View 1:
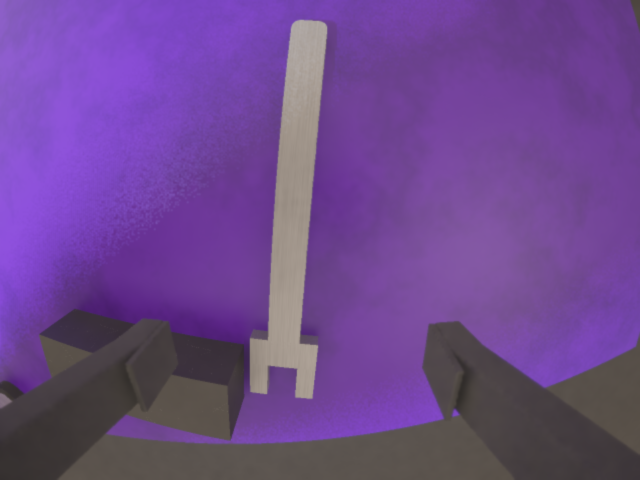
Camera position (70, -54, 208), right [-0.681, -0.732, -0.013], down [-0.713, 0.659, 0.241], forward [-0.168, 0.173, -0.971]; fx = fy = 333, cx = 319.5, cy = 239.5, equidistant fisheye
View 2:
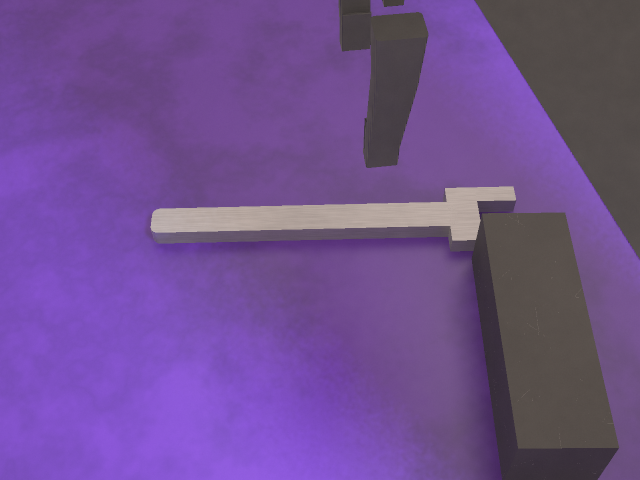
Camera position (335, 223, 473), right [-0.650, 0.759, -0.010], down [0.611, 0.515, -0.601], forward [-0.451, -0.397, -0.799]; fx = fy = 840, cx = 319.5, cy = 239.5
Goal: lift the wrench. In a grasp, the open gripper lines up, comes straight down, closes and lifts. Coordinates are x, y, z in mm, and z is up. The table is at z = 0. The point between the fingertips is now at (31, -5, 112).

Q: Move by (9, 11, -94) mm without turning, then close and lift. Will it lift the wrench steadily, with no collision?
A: No

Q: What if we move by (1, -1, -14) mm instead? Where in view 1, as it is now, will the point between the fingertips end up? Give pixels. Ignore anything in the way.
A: (298, 327)

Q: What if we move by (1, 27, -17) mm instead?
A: (251, 360)
